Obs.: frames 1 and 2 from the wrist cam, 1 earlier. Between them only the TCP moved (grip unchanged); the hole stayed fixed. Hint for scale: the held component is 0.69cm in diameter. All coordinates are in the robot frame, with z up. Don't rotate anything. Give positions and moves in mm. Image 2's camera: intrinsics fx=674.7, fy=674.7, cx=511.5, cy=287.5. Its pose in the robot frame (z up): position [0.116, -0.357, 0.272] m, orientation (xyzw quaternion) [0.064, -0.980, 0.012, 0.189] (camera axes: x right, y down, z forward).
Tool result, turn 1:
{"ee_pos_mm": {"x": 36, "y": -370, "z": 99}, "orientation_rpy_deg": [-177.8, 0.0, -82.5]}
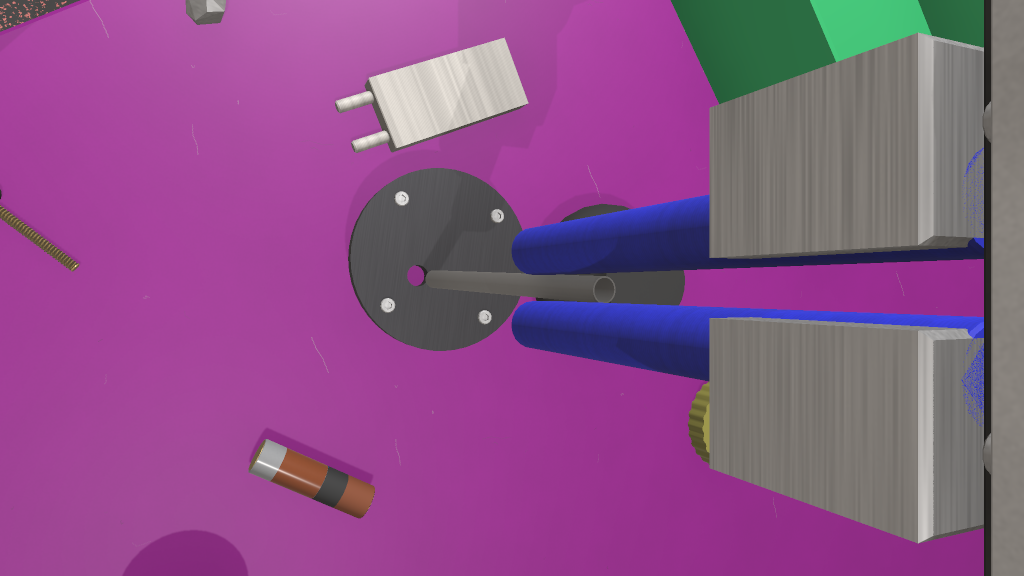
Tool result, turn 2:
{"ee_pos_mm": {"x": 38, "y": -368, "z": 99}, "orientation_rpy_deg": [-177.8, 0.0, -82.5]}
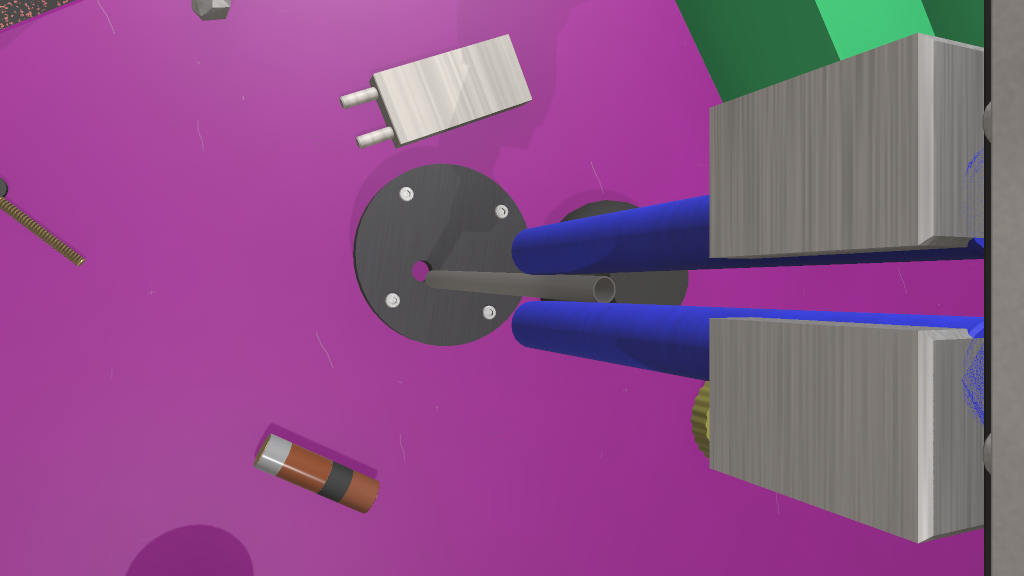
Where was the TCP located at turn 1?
{"x": 36, "y": -370, "z": 99}
